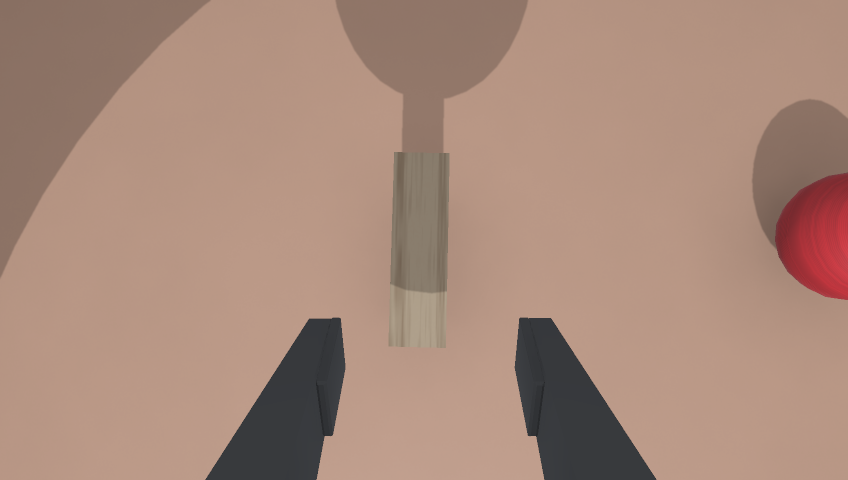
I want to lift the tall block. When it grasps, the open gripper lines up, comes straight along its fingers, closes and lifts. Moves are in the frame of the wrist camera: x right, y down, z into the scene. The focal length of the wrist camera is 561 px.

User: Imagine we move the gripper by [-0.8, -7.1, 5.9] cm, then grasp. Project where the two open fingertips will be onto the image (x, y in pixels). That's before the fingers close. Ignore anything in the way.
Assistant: [344, 86] and [460, 86]

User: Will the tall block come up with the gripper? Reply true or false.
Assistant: false

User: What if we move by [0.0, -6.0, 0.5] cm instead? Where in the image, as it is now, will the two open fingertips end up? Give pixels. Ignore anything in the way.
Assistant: [346, 67] and [513, 66]

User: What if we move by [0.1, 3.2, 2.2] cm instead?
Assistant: [361, 454] and [507, 454]

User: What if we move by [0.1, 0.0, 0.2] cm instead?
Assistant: [349, 340] and [519, 340]

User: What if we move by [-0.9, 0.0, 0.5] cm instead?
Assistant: [306, 338] and [472, 338]

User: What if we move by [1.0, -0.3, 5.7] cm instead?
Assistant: [401, 300] and [518, 300]

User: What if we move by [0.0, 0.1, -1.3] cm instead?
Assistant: [333, 358] and [527, 358]
